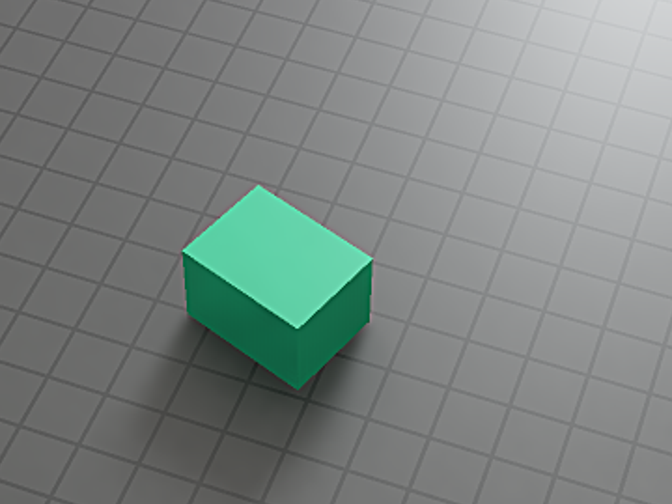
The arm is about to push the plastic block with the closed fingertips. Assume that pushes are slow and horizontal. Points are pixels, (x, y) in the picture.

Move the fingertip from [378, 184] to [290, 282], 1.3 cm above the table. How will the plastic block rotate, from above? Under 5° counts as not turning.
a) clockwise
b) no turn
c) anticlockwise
b
